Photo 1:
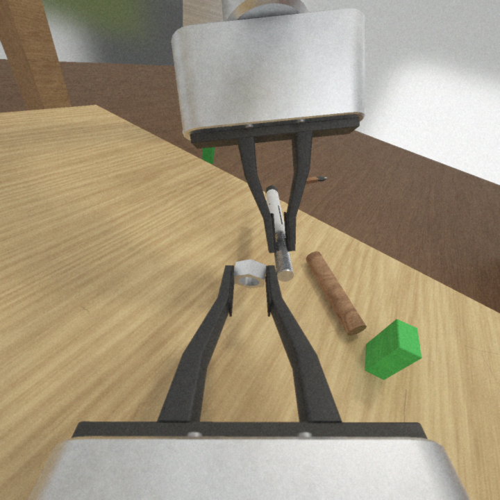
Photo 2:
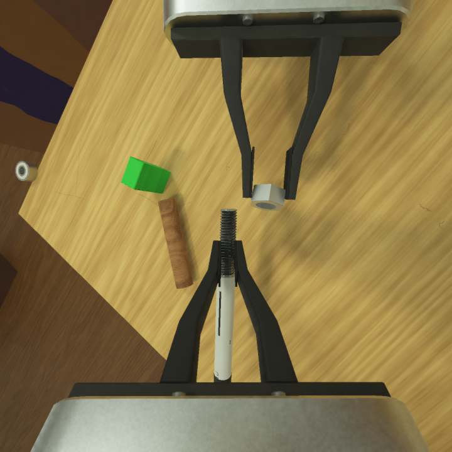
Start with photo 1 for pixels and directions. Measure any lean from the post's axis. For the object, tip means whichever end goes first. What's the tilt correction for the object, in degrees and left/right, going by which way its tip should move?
10° left

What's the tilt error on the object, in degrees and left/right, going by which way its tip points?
10° right

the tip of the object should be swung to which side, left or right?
left

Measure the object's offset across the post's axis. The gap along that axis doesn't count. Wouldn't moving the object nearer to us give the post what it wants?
No

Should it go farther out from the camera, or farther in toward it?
Farther out from the camera, 14.4 mm.

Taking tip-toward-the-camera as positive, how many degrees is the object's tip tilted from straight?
20 degrees

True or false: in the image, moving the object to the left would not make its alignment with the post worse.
False
